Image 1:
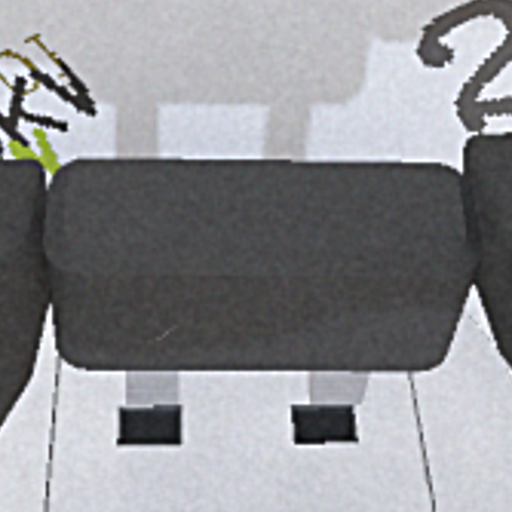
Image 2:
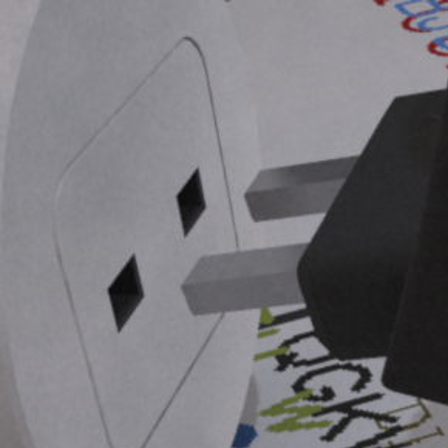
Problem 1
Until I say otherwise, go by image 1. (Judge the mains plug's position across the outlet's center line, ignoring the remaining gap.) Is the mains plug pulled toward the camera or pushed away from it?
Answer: pulled
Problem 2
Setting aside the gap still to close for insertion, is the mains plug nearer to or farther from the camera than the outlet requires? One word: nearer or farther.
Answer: nearer
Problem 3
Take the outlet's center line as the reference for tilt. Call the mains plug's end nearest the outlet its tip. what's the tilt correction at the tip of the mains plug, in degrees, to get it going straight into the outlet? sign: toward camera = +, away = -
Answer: +10°
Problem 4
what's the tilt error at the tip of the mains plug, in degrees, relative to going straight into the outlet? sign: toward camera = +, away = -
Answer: -10°
